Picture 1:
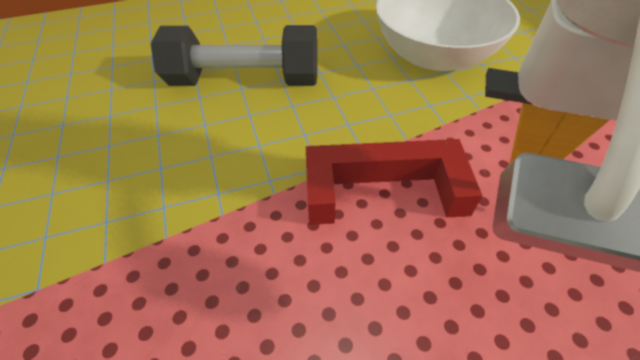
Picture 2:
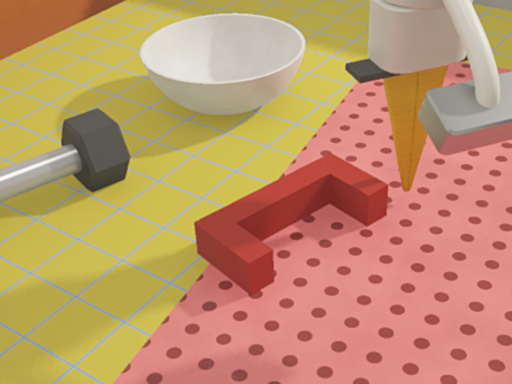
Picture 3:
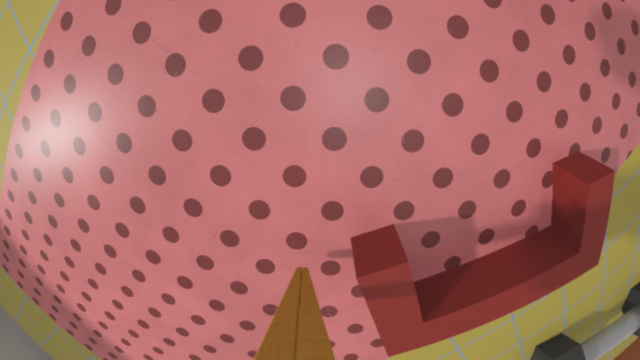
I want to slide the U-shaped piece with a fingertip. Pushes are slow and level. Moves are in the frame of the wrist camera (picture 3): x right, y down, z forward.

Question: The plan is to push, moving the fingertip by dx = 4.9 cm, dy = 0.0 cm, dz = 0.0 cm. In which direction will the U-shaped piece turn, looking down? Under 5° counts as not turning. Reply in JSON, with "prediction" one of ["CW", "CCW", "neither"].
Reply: {"prediction": "neither"}
